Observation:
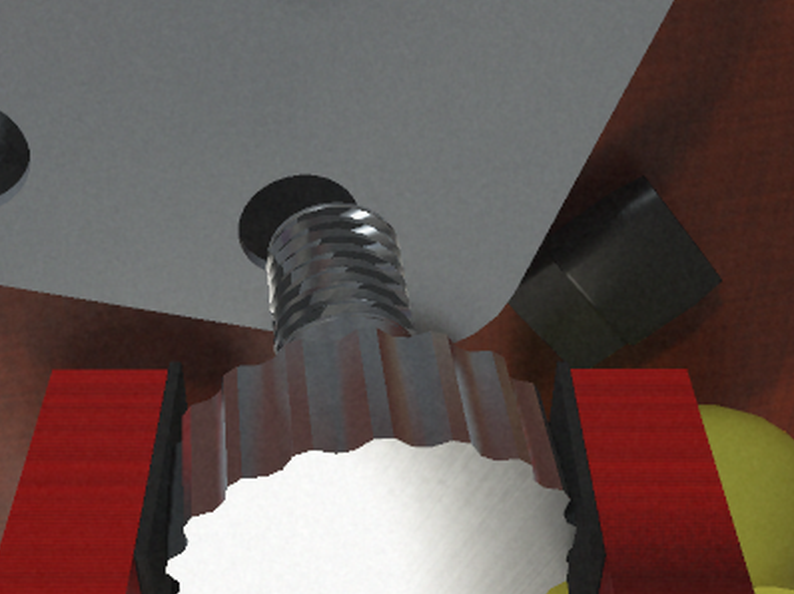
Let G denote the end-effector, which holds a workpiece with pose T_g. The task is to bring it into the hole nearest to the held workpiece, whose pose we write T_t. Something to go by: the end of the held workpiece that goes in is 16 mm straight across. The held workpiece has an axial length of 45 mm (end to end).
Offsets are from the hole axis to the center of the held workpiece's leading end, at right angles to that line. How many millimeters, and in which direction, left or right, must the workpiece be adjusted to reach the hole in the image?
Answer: 3.2 mm, left
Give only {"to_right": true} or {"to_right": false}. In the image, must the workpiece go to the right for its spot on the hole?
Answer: {"to_right": false}
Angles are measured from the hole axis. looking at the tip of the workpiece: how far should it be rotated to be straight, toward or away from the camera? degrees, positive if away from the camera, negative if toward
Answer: +4.4°
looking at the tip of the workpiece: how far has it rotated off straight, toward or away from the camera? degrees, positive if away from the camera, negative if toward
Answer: -4.4°
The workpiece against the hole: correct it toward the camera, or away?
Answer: away
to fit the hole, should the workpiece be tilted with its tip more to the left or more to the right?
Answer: left
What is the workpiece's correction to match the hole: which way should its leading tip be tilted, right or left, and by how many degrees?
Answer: Left, 5.8 degrees
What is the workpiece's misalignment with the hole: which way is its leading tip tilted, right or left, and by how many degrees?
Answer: Right, 5.8 degrees
